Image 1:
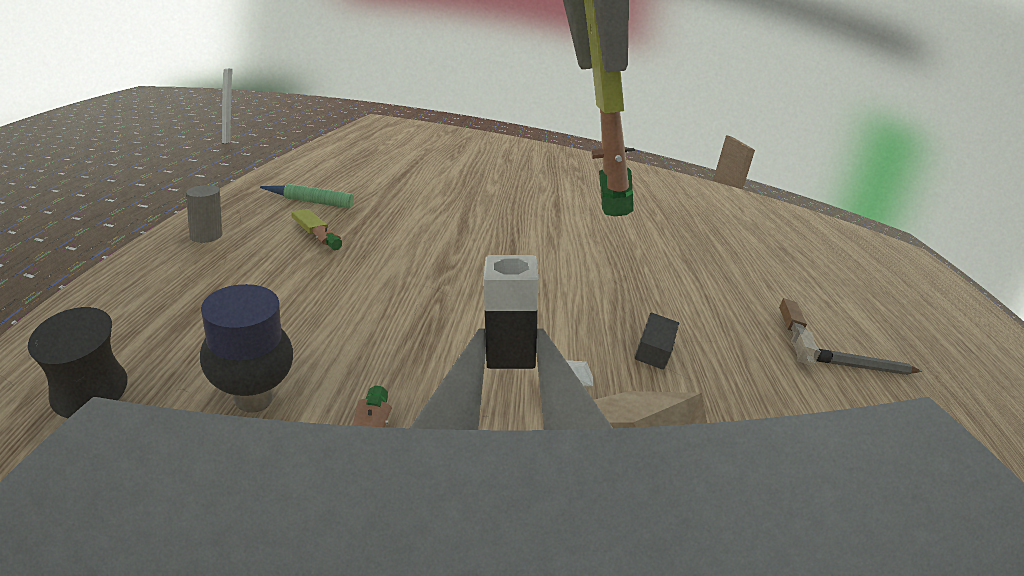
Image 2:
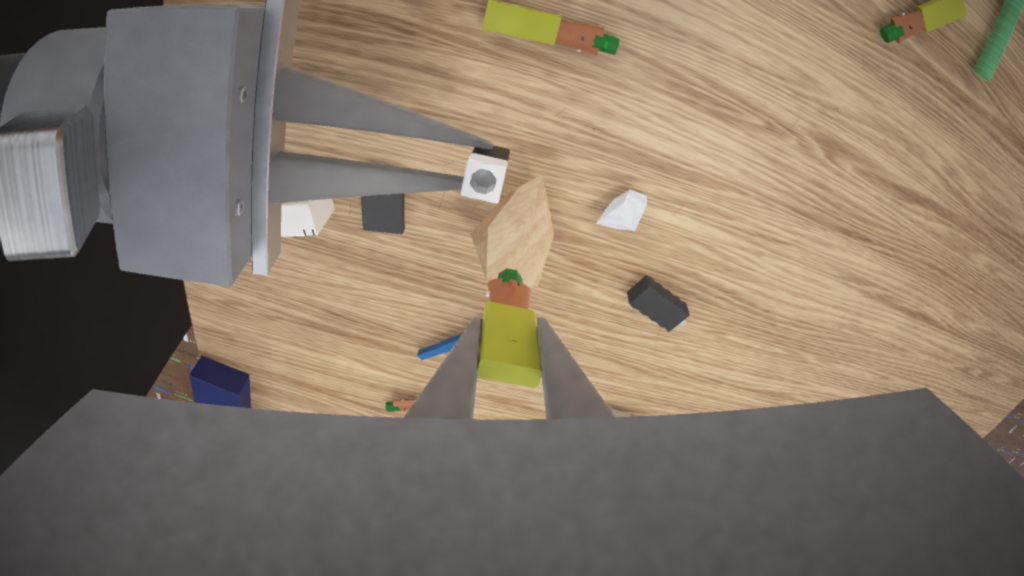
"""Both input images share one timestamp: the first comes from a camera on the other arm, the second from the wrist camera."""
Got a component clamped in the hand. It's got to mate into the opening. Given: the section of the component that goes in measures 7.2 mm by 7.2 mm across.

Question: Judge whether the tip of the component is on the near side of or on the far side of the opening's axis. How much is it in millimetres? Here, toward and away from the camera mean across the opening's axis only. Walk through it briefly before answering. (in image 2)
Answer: Image 2: leading end at (509, 279), opening at (482, 181)
Image 1: leading end at (617, 210), opening at (511, 265)
Let g be the gap along the axis, d the offset away from image 2's camera, and s the offset to the right in image 2
s ≈ 13.3 mm
In image 2 it looks 24.7 mm out along the axis: 0.3 g + 0.94 d - 0.14 s = 24.7
In image 1 it looks 13.2 mm out along the axis: 0.89 g + 0.01 d + 0.45 s = 13.2
Solving: g = 7.8 mm, d = 25.8 mm
Answer: Far side, 25.8 mm

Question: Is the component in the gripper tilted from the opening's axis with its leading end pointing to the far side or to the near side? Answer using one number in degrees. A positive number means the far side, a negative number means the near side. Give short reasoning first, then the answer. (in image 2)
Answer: Leading end at (509, 279)
50 mm back along its center line: (509, 363)
If it were straight, that would be at (496, 389)
The difference has a component of 26.3 px to the near side
At about 3.71 px/mm, that's 26.3 / 3.71 = 7.1 mm
Its tail end leans asin(7.1 / 50) = 8° that way, so its leading end points to the far side
Answer: 8

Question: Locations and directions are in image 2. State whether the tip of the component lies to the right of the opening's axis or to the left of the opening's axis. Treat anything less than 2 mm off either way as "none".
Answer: Right
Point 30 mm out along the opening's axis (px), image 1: (511, 128)
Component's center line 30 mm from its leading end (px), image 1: (607, 85)
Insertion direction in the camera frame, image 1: [0.00, 0.87, 0.49]
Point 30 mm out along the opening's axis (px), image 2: (470, 218)
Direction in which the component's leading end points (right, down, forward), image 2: [0.00, -0.36, 0.93]
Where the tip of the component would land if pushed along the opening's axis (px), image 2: (510, 268)
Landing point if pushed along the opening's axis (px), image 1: (615, 240)
